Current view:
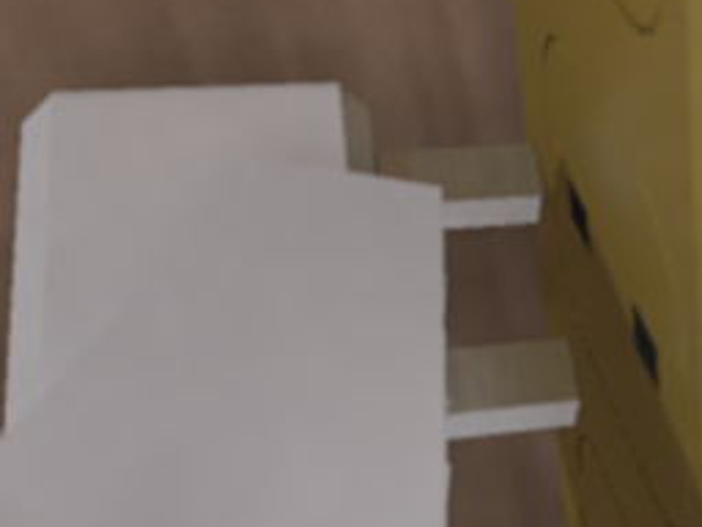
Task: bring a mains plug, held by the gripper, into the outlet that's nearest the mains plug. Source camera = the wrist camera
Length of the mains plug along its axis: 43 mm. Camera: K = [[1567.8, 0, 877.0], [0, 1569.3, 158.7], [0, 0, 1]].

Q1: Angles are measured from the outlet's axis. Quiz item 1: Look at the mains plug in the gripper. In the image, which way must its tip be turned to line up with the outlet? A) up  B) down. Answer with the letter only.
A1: A
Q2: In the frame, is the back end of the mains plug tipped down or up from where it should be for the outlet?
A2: up
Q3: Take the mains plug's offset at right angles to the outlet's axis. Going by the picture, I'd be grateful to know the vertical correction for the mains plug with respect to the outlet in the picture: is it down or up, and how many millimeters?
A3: Down, 1 mm
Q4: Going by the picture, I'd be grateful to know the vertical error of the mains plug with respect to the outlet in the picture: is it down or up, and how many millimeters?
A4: Up, 1 mm
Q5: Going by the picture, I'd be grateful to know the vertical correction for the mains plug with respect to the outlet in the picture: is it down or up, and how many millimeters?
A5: Down, 1 mm
